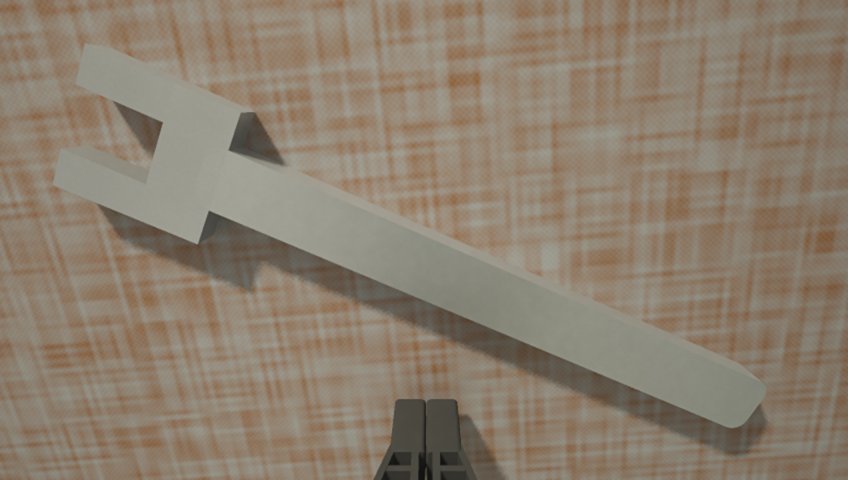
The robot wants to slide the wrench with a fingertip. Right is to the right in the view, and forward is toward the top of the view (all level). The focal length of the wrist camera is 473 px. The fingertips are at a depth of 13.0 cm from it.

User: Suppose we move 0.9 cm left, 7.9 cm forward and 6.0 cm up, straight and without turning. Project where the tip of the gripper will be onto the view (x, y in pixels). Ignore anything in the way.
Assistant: (340, 147)

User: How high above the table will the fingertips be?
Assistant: 6.5 cm

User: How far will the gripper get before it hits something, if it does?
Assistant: All the way

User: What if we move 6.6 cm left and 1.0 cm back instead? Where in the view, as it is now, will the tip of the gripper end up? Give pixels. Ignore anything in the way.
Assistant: (194, 447)
